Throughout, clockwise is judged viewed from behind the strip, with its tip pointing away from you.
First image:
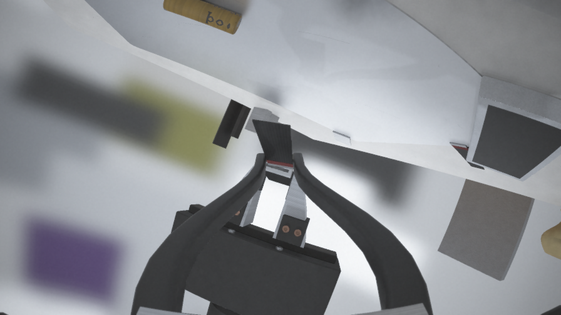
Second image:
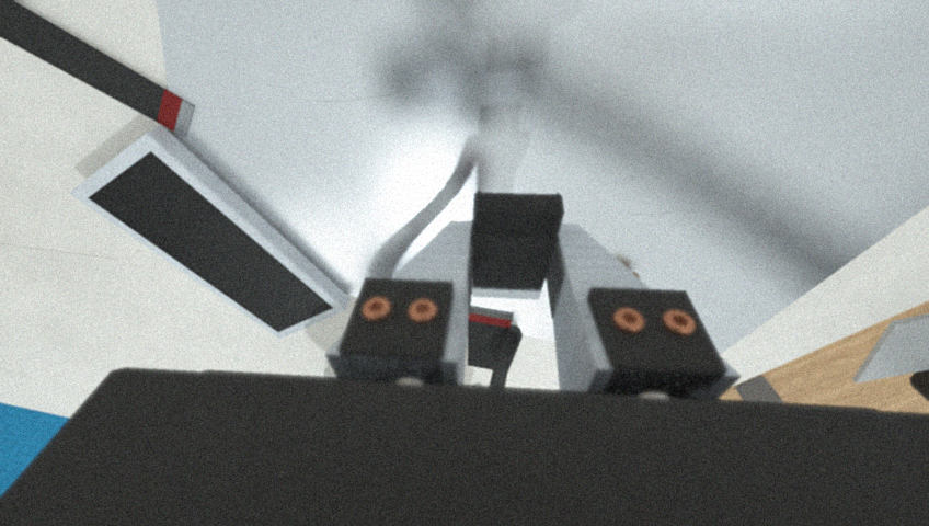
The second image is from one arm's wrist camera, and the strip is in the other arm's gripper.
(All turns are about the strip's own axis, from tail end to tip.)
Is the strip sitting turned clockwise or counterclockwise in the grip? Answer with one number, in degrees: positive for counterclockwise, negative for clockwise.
-12
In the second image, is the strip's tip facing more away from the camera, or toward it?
Toward
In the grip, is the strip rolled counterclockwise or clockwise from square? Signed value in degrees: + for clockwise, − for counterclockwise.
12
